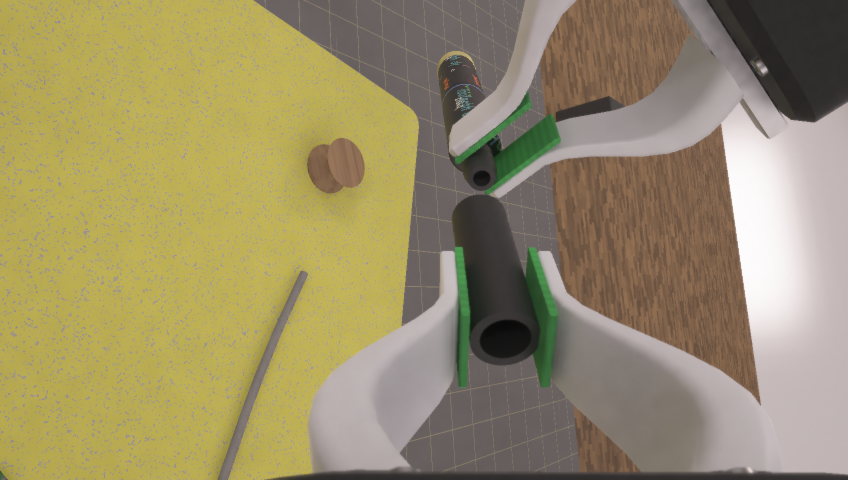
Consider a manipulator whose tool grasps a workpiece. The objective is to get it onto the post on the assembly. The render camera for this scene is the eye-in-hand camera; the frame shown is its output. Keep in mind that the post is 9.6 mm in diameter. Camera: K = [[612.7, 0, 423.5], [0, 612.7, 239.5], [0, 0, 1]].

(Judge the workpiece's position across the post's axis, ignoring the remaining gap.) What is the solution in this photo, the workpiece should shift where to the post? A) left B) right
B
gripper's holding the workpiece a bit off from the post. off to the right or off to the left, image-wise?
to the left
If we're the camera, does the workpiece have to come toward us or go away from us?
toward us
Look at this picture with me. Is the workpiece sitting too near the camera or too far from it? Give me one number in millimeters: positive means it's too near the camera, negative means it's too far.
-3.3 mm
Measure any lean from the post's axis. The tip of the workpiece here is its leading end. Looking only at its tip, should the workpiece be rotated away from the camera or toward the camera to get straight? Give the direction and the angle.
Away from the camera, 4°
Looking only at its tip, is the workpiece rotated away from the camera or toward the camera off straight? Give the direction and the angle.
Toward the camera, 4°
